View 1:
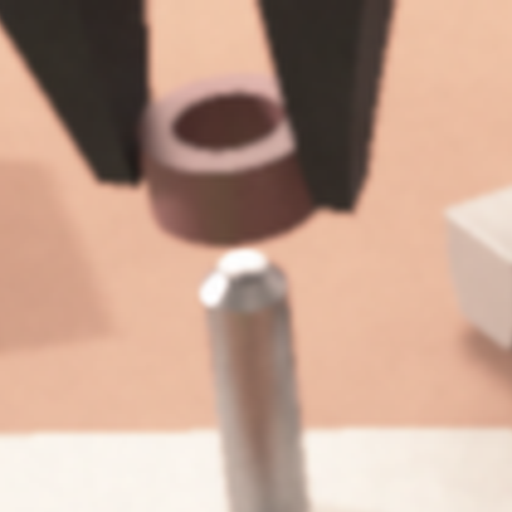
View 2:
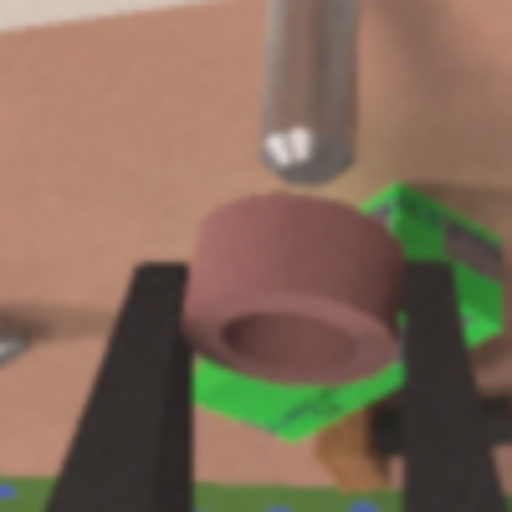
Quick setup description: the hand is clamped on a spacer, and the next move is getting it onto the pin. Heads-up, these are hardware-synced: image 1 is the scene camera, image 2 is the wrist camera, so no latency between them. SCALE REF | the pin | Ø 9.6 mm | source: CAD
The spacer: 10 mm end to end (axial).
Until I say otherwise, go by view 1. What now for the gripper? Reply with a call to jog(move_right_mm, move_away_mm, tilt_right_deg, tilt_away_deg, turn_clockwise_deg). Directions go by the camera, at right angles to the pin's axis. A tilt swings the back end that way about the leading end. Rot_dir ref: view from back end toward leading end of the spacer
jog(-0.4, -1.2, 2, -6, 0)
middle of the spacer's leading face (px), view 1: [239, 200]
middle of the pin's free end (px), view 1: [243, 269]
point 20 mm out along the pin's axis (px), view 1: [227, 121]
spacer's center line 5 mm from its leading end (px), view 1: [233, 160]
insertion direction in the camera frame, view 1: [0.04, 0.69, 0.73]
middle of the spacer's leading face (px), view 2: [301, 247]
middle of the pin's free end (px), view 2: [306, 174]
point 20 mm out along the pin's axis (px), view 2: [298, 367]
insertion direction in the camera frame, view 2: [0.00, -0.90, 0.43]
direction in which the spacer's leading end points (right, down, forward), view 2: [0.08, -0.87, 0.49]
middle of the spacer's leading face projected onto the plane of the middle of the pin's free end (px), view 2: [305, 167]
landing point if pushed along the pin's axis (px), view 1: [246, 262]
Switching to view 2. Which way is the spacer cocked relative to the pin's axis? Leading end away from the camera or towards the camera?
away
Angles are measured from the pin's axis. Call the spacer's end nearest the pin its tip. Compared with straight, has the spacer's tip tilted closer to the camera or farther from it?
Farther from the camera.
